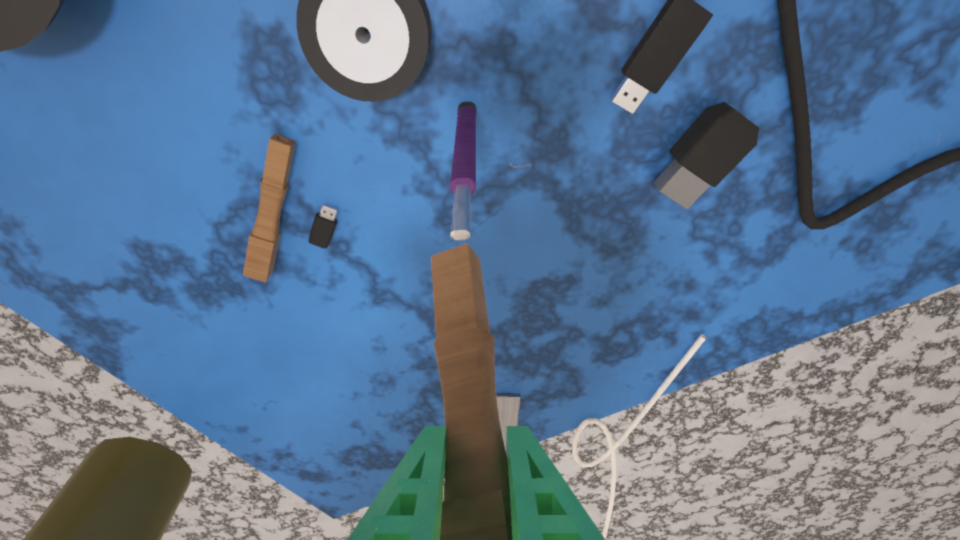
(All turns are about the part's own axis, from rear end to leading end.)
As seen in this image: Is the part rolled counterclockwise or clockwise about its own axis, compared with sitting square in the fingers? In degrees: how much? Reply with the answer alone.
counterclockwise, 23 degrees
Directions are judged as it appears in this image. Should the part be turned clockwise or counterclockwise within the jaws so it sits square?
clockwise
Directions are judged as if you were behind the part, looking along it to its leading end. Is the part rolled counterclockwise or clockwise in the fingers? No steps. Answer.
counterclockwise
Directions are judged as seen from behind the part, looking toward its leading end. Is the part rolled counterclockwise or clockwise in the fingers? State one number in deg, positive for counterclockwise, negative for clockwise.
23
